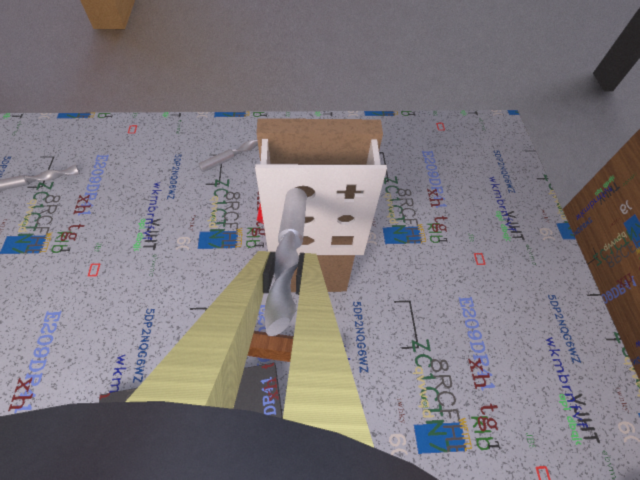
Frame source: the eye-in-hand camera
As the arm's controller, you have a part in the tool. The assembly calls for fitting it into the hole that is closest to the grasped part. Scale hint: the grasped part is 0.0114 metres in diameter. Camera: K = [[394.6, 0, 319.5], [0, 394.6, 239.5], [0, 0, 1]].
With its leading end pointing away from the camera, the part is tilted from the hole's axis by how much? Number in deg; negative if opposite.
24
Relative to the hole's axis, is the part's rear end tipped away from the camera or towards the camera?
Towards
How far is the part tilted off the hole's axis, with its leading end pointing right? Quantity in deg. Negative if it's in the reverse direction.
3
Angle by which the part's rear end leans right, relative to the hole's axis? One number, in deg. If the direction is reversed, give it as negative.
-3
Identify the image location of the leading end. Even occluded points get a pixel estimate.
(296, 196)
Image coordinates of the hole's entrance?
(303, 193)
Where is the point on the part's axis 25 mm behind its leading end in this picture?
(292, 221)
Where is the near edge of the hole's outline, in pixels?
(303, 185)
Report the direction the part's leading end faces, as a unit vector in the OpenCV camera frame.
[0.02, -0.57, 0.82]
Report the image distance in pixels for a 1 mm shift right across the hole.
1.9
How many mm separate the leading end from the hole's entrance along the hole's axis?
2.0 mm
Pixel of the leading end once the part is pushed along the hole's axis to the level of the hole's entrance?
(296, 193)
